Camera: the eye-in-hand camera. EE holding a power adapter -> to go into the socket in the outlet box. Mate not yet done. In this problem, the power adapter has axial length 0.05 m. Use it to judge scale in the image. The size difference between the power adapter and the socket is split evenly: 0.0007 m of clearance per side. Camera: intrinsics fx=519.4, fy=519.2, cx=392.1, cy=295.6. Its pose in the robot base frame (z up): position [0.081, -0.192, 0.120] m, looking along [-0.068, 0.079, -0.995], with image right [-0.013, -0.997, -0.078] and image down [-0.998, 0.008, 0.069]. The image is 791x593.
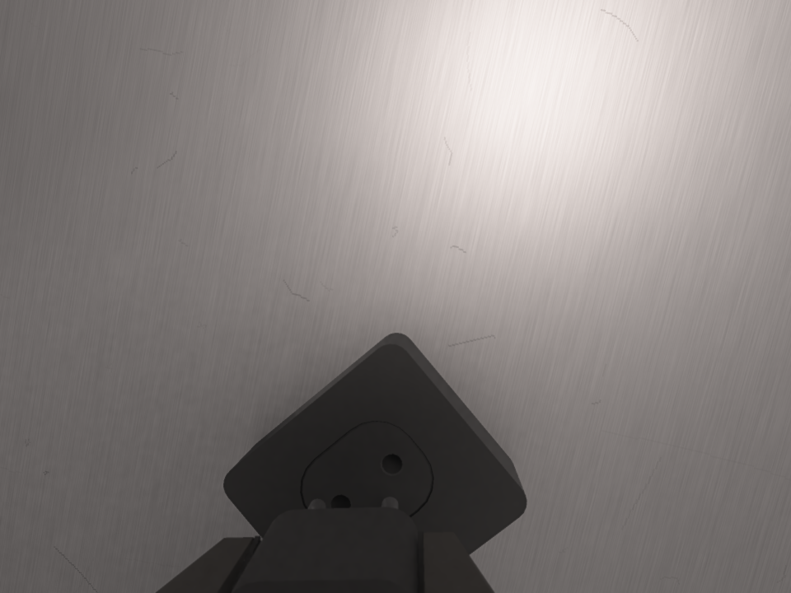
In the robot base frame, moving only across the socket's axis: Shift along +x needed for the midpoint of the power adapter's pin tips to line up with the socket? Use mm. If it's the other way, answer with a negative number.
1.3
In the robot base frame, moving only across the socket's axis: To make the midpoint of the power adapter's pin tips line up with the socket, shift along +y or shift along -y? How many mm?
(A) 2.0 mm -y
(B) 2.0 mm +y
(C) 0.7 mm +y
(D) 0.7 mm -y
A
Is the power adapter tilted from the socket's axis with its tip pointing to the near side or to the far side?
Far side
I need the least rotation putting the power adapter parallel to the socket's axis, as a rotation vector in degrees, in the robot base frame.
[-2, -2, 0]
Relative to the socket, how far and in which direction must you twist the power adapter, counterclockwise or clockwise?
Twist it 37° counterclockwise.
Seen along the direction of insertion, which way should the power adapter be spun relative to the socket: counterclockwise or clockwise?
It should be spun counterclockwise.
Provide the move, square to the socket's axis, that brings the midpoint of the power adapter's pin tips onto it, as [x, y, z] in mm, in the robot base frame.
[1.3, -2.0, 0.0]
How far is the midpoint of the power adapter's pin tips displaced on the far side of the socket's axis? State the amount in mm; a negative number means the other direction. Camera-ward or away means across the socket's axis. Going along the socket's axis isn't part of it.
1.9
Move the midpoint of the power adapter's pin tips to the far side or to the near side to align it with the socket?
Near side
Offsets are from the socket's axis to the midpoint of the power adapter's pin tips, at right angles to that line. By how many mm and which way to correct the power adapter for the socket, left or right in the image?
1.5 mm right
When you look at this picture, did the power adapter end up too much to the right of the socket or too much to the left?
left
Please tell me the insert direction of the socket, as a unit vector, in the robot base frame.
[0.00, 0.00, -1.00]
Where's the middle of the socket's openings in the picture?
(366, 485)
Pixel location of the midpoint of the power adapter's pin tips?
(354, 505)
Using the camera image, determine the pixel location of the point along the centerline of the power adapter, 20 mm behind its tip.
(343, 544)
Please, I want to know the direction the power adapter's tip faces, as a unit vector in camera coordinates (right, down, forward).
[0.05, -0.04, 1.00]
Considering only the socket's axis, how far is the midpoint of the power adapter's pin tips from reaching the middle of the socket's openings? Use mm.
9.4 mm
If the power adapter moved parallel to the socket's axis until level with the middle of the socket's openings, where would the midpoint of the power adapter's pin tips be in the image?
(359, 489)
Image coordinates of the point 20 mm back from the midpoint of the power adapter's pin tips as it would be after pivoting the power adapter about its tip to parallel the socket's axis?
(340, 547)
